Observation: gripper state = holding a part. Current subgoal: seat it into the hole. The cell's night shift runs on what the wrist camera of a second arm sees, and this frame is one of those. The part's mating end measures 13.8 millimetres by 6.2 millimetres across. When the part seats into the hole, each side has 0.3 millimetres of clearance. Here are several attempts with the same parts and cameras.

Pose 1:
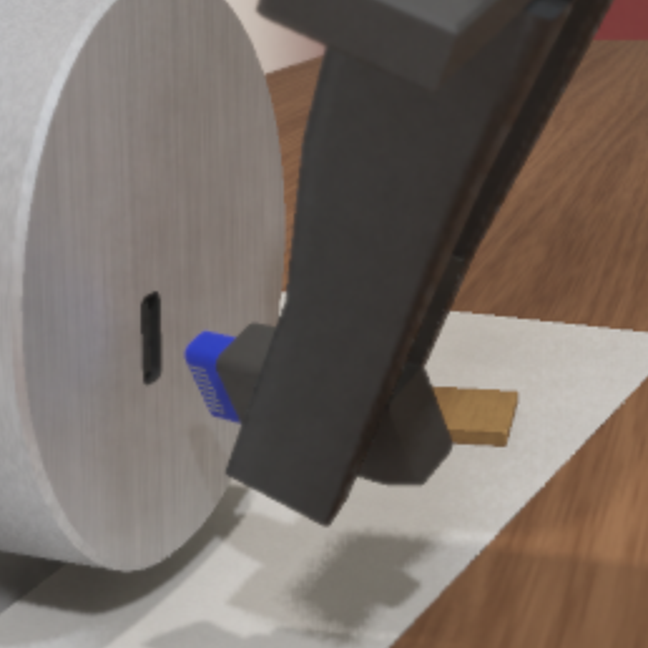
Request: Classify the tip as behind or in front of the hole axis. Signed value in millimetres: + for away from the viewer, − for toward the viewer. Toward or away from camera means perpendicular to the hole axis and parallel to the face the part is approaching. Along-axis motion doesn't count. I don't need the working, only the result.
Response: -0.2

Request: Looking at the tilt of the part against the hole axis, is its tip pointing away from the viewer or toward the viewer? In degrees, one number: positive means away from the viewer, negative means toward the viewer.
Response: 21

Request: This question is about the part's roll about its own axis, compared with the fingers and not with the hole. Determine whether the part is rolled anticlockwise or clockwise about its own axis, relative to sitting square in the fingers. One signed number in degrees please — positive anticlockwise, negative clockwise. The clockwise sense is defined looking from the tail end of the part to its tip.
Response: 16

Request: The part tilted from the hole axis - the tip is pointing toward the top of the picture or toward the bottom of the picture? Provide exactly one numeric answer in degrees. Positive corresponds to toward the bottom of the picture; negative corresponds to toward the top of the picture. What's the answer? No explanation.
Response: -6
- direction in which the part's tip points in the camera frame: [-0.71, -0.13, 0.70]

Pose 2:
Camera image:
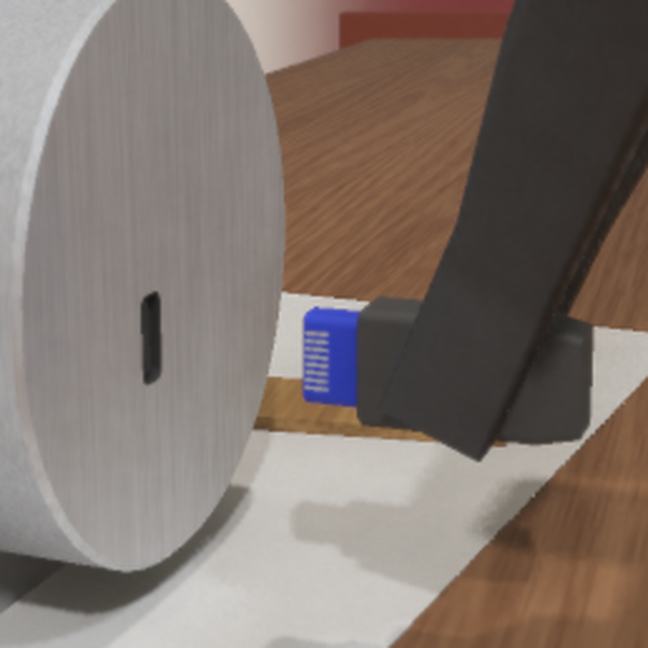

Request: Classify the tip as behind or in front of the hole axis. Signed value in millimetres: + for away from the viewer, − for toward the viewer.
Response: 0.0

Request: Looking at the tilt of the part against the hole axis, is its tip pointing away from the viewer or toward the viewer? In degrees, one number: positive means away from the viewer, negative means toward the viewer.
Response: 0

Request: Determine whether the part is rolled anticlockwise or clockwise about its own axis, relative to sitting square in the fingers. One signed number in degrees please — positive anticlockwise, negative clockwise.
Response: 0

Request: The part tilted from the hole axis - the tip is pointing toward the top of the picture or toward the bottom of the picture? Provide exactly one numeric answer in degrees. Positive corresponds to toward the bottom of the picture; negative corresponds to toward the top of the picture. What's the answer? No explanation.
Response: 0
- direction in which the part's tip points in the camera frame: [-0.92, -0.07, 0.40]

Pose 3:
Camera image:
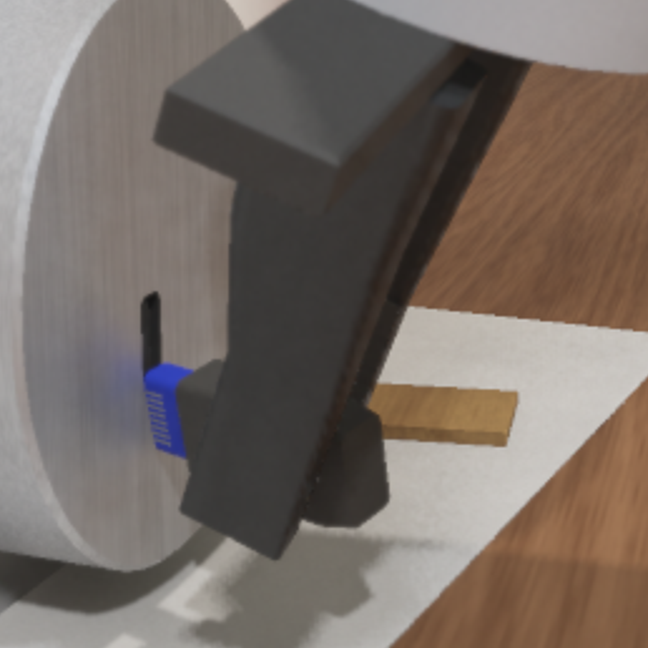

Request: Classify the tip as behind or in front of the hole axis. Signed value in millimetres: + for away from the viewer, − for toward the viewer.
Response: 3.8

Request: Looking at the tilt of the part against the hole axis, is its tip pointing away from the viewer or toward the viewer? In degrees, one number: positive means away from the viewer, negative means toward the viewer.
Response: 19

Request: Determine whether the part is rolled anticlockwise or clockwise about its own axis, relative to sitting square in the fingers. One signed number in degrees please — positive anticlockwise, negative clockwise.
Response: -1

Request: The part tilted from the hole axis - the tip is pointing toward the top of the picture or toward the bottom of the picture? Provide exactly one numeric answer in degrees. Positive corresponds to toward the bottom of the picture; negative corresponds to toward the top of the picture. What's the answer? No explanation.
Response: -7
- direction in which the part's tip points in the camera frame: [-0.72, -0.17, 0.67]

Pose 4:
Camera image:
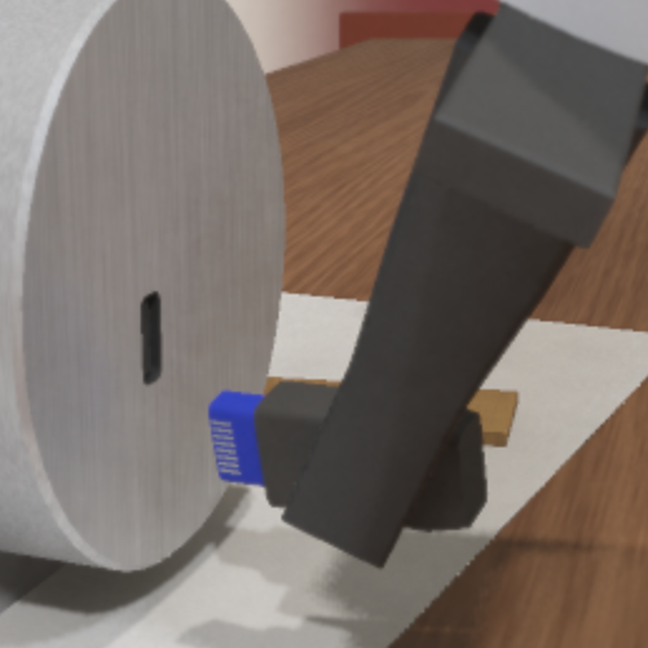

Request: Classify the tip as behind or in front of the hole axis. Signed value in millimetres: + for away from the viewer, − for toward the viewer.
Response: 3.6

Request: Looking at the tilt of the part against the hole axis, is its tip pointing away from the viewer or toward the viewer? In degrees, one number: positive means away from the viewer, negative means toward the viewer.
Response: 6

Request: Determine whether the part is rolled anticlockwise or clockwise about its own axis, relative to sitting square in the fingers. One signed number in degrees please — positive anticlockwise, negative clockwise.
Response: 0

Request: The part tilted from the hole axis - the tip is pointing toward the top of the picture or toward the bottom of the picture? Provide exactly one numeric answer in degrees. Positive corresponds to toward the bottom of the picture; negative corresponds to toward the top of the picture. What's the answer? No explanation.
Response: -1
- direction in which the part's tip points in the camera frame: [-0.87, -0.07, 0.49]

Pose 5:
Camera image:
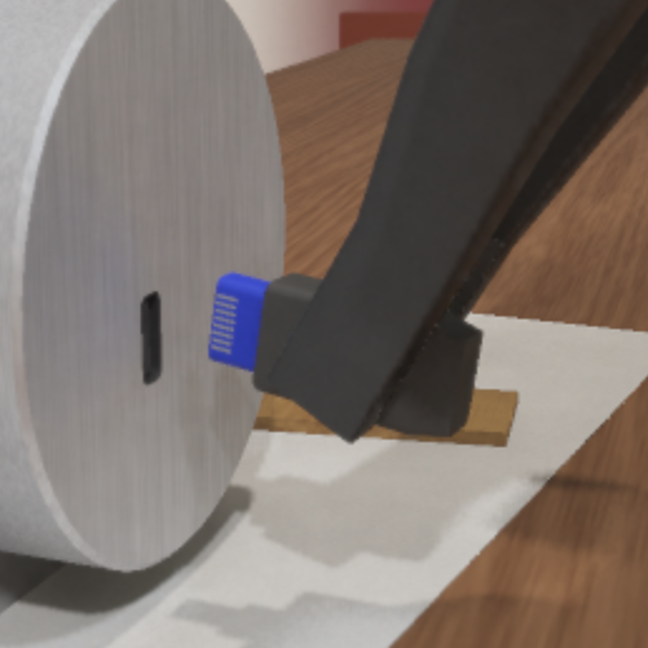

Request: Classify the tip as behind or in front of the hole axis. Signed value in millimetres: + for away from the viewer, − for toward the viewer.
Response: 5.8

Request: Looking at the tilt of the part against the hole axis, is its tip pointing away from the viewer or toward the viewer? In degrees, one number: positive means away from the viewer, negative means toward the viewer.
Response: 1

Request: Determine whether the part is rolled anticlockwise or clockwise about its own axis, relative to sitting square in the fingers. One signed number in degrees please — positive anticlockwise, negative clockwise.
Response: -2

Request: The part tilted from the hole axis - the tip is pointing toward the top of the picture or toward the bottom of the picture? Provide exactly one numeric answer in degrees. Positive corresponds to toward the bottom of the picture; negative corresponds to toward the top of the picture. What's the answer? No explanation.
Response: -9
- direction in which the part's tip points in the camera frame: [-0.88, -0.23, 0.42]

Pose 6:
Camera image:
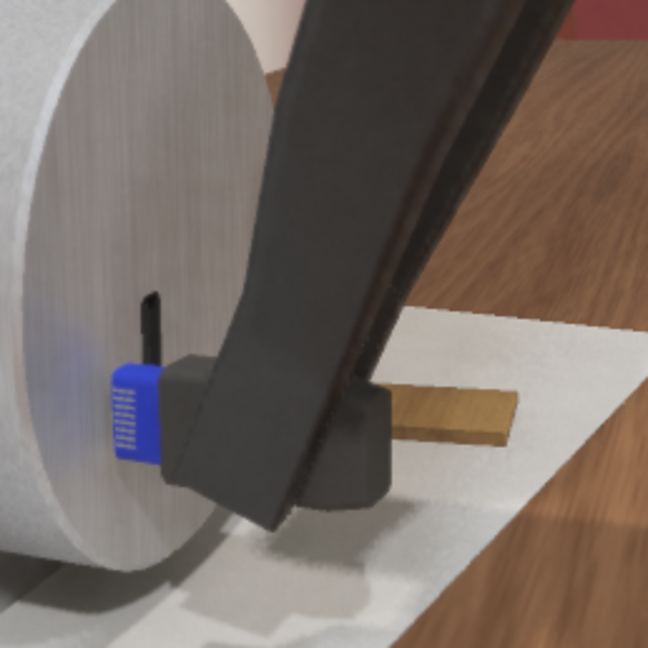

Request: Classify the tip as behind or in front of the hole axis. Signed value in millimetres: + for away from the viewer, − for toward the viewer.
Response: -11.1

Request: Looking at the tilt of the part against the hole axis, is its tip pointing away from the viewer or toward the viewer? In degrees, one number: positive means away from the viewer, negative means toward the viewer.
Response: 4

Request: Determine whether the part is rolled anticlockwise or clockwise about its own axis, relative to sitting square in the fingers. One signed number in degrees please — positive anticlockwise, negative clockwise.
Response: 0

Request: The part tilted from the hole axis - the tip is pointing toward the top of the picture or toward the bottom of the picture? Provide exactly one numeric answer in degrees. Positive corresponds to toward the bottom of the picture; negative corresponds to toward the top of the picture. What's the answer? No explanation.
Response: -1
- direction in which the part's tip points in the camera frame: [-0.88, -0.08, 0.46]

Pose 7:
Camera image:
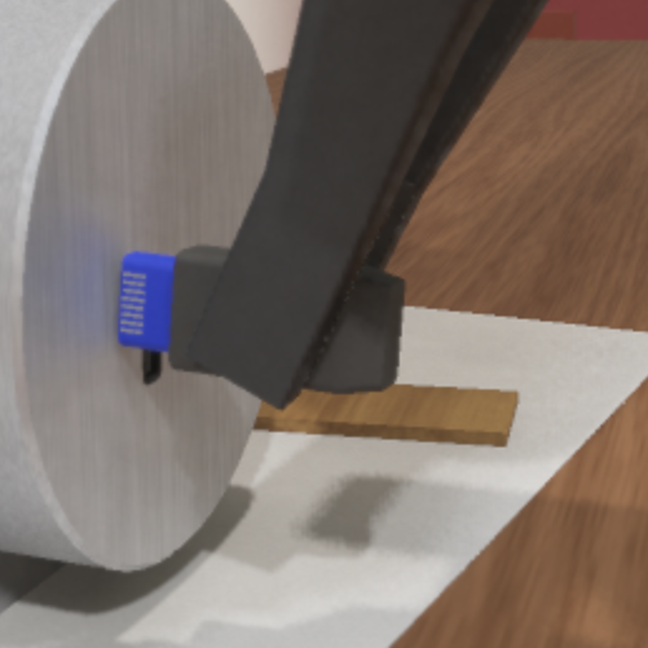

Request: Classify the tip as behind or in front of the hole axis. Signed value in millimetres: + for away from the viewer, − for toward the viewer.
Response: -11.0

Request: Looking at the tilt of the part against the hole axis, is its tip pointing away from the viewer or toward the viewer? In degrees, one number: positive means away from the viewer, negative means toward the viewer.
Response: -3

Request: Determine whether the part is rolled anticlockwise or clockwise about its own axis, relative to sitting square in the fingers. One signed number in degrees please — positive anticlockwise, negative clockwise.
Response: -5

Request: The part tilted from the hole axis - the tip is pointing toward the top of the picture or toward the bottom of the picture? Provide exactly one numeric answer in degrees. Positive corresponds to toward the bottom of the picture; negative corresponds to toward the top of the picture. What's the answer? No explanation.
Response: -2
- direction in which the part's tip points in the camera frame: [-0.93, -0.12, 0.34]
